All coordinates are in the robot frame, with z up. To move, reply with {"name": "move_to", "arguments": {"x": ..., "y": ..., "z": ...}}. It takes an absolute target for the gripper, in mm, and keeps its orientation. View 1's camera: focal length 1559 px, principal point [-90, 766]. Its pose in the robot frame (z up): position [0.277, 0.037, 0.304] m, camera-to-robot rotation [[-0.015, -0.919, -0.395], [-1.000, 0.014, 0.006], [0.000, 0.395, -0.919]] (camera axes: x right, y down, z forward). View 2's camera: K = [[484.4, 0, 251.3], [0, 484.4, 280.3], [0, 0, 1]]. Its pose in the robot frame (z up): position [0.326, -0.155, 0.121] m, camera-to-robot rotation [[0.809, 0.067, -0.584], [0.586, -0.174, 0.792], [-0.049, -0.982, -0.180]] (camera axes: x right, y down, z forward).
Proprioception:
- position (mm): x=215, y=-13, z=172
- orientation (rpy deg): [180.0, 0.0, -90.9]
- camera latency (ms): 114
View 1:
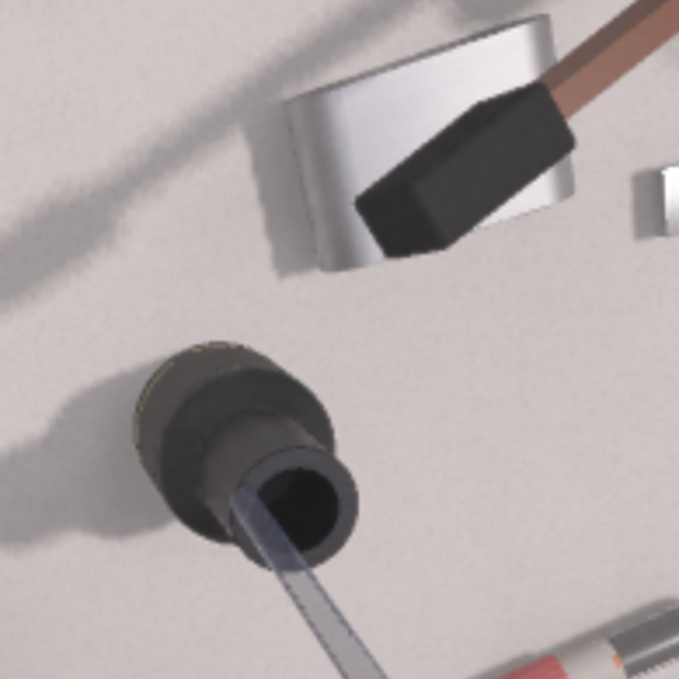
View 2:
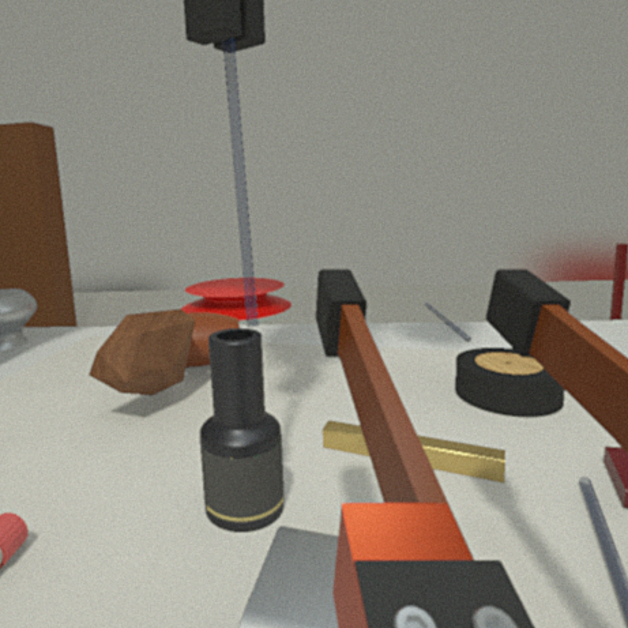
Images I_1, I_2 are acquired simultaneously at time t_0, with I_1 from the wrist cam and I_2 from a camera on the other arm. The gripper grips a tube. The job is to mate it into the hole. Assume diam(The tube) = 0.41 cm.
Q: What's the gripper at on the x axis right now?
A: 215

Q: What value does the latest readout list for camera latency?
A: 114 ms

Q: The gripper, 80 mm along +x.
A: {"name": "move_to", "arguments": {"x": 295, "y": -13, "z": 172}}
